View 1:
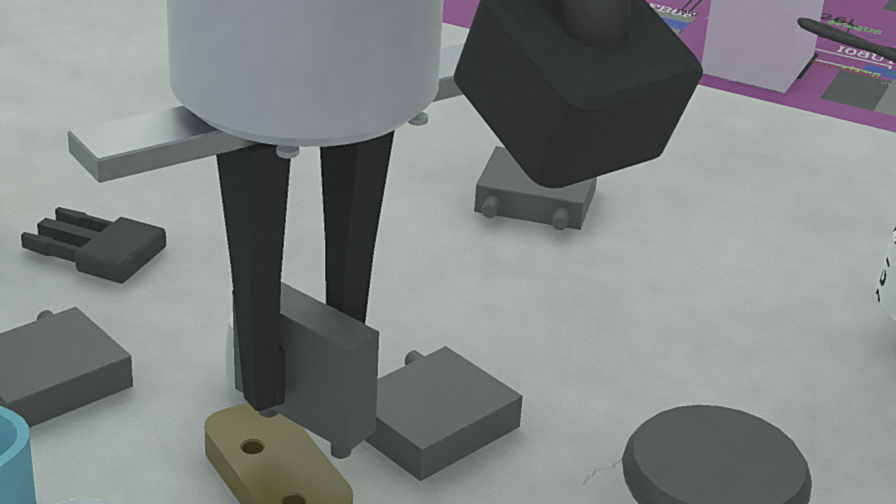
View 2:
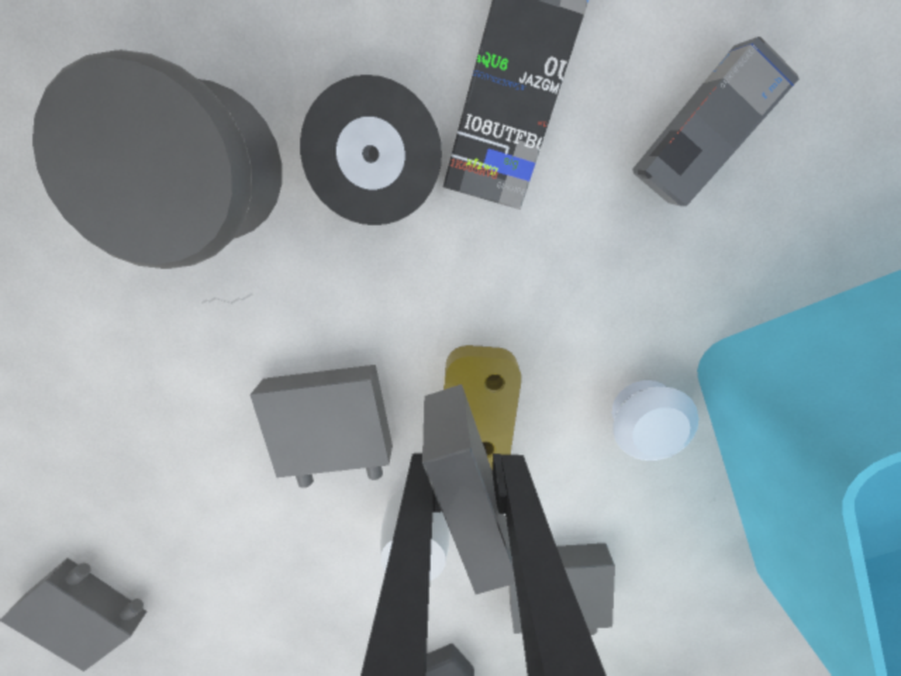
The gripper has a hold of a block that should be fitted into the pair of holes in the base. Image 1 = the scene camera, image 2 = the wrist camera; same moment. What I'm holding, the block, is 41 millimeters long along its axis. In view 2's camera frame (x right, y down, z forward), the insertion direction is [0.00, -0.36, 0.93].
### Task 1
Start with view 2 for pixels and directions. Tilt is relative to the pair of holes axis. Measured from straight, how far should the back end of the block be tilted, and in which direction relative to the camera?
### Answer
3°, away from the camera
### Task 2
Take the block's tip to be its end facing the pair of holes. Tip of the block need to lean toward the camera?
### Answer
Yes
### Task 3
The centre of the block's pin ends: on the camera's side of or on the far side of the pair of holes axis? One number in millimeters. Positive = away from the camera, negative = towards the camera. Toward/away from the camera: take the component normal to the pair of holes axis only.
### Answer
-1.4
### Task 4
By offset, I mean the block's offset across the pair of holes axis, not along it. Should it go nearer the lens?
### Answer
No
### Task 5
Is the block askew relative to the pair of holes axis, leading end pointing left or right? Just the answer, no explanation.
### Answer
Left
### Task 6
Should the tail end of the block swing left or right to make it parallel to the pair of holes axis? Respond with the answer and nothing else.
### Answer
Left
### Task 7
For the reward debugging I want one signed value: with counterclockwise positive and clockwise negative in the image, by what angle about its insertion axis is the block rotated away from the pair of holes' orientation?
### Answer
23°
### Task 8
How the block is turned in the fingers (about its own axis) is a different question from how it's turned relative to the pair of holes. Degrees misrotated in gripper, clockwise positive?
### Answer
-19°
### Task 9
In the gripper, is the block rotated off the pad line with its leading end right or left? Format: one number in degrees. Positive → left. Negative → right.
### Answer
+2
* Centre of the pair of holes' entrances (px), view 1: (272,472)
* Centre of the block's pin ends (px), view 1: (304,432)
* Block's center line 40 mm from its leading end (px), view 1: (304,312)
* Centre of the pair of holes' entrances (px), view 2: (490,417)
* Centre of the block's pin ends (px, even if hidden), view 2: (462,433)
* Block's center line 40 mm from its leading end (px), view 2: (473,523)
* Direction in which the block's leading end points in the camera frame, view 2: [-0.03, -0.31, 0.95]
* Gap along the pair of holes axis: 9.9 mm
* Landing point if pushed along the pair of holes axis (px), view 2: (461,416)
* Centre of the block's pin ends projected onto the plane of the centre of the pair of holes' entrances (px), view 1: (303,461)
